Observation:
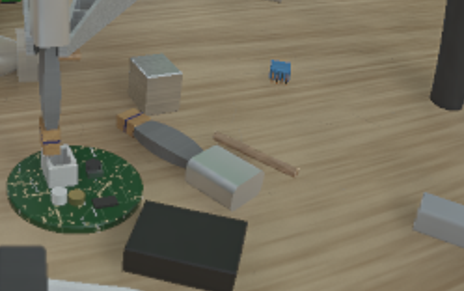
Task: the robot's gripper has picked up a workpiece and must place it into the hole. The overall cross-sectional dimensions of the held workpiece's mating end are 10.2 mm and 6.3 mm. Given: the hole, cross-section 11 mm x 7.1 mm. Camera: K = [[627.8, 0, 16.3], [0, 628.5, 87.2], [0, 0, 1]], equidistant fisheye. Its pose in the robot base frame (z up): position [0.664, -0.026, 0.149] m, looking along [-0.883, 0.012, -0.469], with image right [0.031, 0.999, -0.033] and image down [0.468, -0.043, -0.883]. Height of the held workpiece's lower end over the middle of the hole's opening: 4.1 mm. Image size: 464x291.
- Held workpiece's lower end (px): (49, 148)
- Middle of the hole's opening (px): (58, 155)
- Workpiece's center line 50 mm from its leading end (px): (48, 25)
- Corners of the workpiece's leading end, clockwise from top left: (40, 142), (55, 140), (59, 154), (43, 156)
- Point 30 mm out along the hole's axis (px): (59, 86)
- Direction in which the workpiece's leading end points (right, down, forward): [0.03, 0.88, 0.47]
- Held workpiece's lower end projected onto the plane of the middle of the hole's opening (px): (49, 157)
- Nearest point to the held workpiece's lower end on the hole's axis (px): (58, 146)
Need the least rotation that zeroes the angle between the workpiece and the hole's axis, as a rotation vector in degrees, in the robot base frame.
[0, 0, 0]
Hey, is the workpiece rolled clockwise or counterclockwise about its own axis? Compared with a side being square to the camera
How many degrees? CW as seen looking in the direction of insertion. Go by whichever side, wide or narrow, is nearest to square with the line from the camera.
Can't tell exactly from this view: somewhere between 4° counterclockwise and 34° counterclockwise. I'd look again from closer, or from another side.
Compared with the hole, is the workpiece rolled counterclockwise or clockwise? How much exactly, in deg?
Hard to tell from this view: somewhere between 15° clockwise and 15° counterclockwise. I'd look again from closer, or from another side.
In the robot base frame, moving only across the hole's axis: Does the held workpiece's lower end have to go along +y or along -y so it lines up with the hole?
+y
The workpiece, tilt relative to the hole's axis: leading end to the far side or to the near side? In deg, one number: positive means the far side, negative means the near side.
0
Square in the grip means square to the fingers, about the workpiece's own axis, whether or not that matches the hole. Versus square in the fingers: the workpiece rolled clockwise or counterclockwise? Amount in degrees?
Can't tell exactly from this view: probably between 6° counterclockwise and 36° counterclockwise. I'd look again from closer, or from another side.
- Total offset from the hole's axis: 4 mm
